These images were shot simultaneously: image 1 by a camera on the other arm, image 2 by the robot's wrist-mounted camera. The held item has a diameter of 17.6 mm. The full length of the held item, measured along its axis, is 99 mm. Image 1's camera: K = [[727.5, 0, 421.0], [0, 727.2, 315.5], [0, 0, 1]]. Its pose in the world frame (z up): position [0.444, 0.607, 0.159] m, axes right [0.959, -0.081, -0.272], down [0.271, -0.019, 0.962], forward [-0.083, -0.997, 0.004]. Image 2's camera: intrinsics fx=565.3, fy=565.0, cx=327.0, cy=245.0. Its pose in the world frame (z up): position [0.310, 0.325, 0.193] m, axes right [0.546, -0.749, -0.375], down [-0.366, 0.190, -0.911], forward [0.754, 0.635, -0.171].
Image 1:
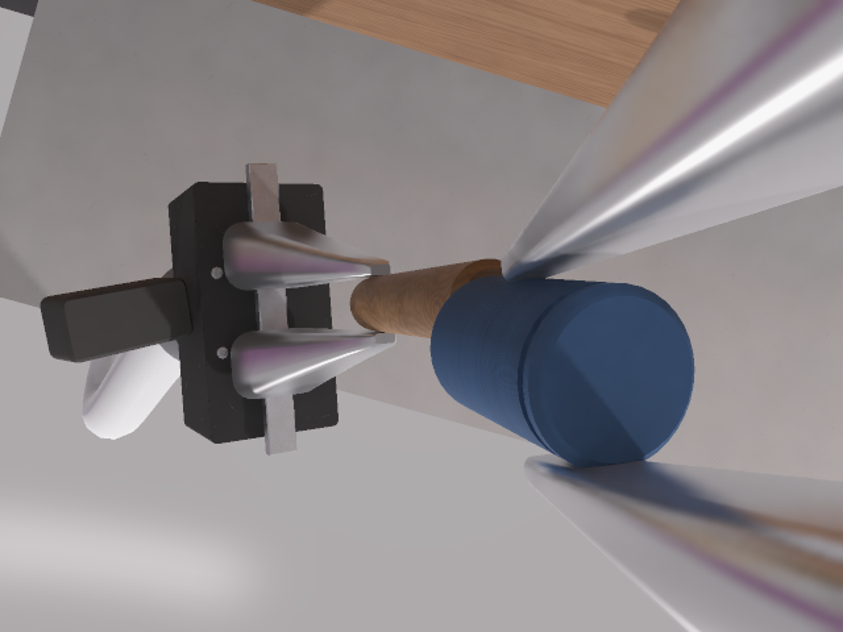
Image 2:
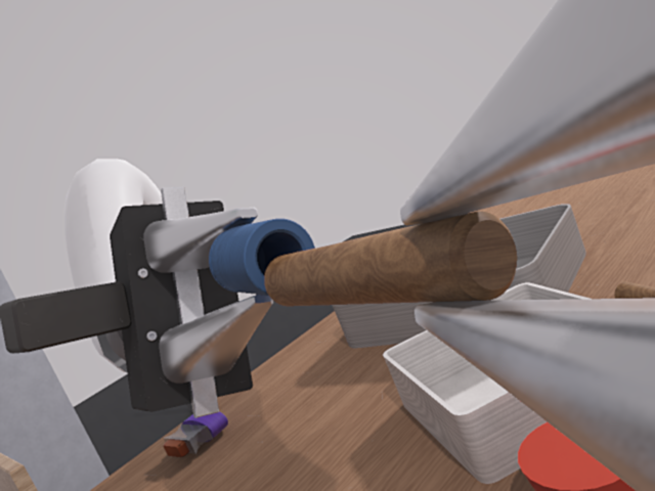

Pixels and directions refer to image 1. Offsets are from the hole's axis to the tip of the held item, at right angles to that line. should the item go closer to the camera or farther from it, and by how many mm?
farther from the camera, 1.8 mm
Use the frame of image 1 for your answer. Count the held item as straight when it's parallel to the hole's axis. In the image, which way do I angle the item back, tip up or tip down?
Tip down
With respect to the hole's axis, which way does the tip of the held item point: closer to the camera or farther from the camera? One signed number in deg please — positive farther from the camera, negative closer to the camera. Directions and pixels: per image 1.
-1.3
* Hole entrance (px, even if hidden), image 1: (494, 344)
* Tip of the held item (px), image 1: (494, 302)
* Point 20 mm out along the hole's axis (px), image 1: (458, 333)
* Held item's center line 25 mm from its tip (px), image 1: (451, 302)
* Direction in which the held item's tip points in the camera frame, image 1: [0.30, 0.01, -0.95]
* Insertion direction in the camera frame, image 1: [0.31, 0.08, -0.95]
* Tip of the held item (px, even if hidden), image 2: (285, 280)
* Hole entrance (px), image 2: (281, 257)
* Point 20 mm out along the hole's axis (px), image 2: (306, 255)
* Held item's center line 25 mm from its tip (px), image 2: (318, 276)
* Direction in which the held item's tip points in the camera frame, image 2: [-0.46, 0.11, 0.88]
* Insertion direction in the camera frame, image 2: [-0.47, 0.04, 0.88]
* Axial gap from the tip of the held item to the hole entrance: 0.0005 m
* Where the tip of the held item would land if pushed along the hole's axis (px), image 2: (285, 280)
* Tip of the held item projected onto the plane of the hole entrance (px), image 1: (495, 302)
